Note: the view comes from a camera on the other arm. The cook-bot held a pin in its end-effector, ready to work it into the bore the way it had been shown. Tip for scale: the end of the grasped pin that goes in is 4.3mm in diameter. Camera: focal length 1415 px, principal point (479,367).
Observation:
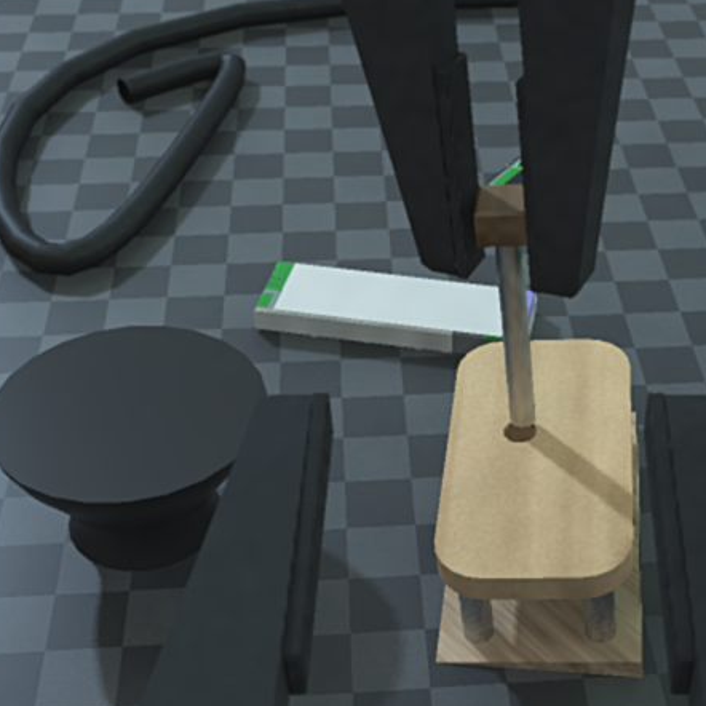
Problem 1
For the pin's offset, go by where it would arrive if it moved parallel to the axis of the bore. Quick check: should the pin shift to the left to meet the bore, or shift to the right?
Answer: It should shift to the left.
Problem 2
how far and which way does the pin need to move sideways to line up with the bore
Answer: 0.7 mm left
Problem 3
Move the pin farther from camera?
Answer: No
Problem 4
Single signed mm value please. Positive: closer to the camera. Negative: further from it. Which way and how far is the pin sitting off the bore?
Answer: -1.4
